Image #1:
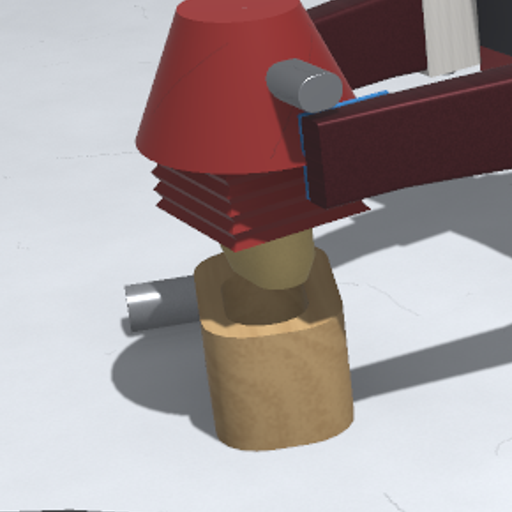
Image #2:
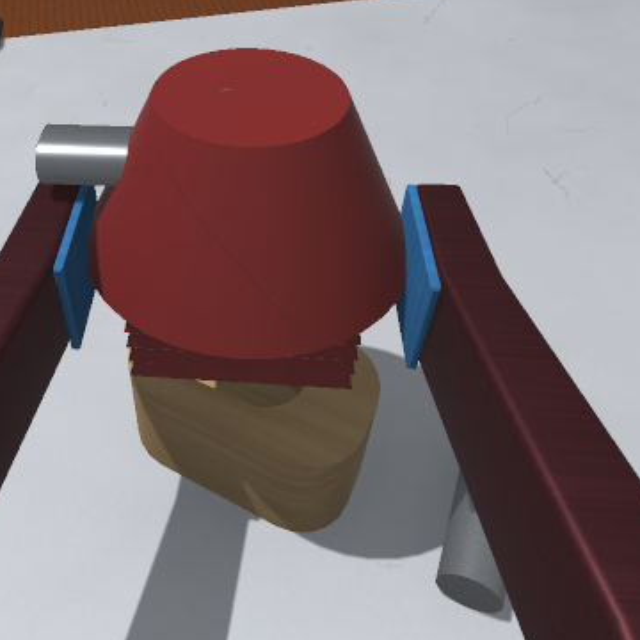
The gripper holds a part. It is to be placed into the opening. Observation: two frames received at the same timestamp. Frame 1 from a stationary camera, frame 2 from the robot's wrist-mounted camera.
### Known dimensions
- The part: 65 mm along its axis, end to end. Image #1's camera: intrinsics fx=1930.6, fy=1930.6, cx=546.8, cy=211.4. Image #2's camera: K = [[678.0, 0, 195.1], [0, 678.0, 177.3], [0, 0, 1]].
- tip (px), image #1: (269, 272)
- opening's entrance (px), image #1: (264, 296)
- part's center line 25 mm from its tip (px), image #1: (258, 173)
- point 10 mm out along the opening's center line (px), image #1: (259, 257)
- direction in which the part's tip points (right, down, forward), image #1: [0.06, 0.93, 0.37]
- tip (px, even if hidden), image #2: (241, 353)
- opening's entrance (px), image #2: (233, 353)
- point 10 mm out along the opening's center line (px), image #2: (234, 325)
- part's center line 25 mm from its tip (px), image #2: (243, 273)
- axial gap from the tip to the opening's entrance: 5 mm
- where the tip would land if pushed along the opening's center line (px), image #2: (241, 366)
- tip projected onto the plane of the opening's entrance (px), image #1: (272, 290)

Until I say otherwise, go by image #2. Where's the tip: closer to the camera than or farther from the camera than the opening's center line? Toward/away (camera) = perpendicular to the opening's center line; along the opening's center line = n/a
closer

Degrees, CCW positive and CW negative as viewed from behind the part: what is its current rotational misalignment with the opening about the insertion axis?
24°

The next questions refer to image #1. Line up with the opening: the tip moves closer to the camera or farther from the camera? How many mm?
3 mm closer

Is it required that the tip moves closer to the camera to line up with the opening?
yes
